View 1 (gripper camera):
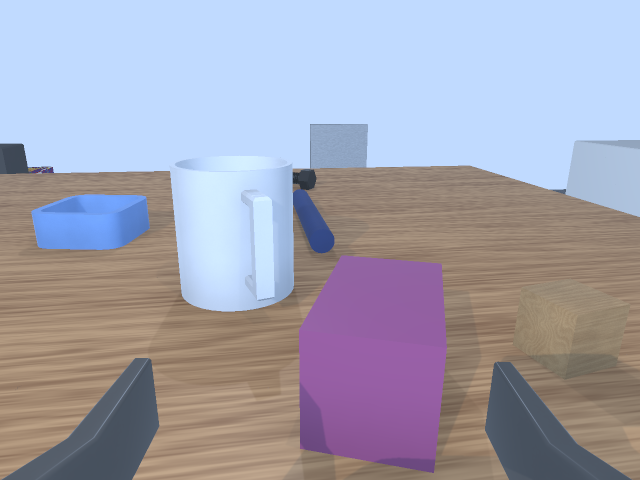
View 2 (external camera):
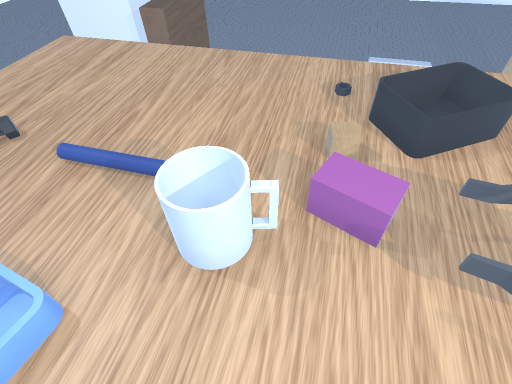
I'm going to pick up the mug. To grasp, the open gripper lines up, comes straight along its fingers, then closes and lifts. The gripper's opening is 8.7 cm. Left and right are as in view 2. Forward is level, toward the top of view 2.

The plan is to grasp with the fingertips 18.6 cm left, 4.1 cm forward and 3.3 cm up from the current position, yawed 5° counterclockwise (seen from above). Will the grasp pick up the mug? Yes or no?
No
